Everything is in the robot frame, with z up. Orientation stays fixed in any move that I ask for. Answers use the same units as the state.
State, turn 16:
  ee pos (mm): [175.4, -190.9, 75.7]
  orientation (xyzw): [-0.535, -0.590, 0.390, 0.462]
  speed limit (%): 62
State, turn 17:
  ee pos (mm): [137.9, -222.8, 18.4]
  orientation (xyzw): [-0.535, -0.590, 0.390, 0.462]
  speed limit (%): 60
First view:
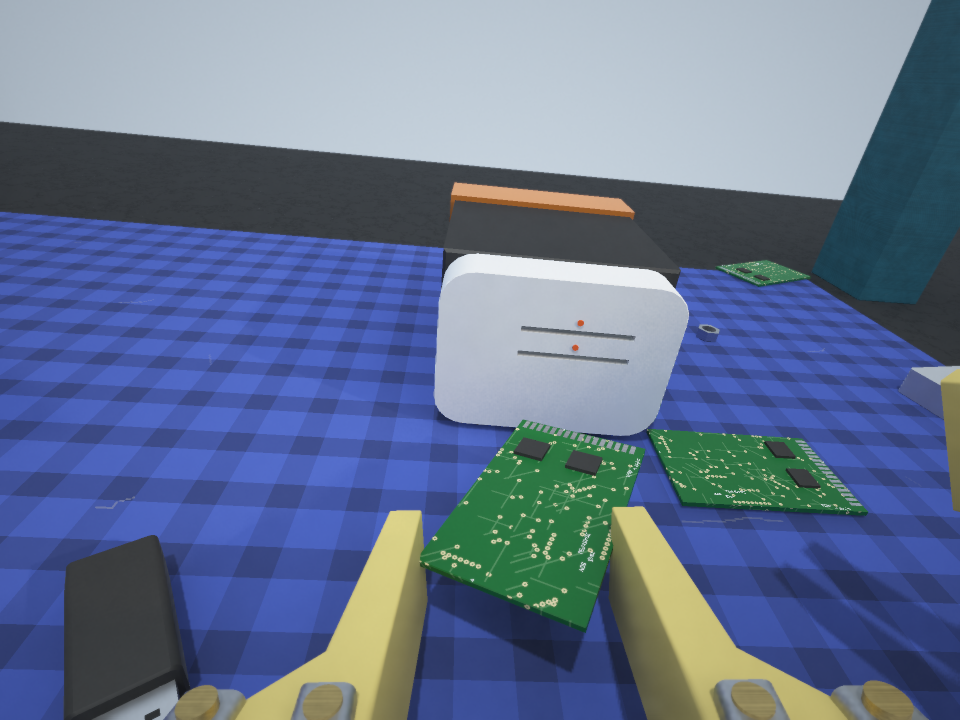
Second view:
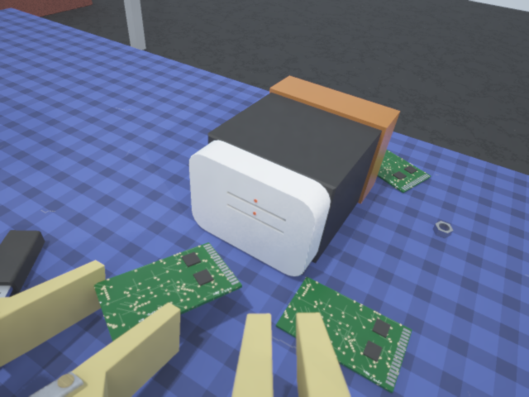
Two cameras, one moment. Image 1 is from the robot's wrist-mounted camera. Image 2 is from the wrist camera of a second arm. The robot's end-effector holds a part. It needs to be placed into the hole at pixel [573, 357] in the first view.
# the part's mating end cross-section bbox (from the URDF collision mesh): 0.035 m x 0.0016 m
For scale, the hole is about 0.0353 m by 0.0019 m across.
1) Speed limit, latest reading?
60%

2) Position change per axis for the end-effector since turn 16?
[-37.5, -31.9, -57.3]

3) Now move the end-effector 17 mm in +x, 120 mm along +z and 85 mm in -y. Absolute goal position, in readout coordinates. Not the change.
[154.9, -307.8, 138.4]
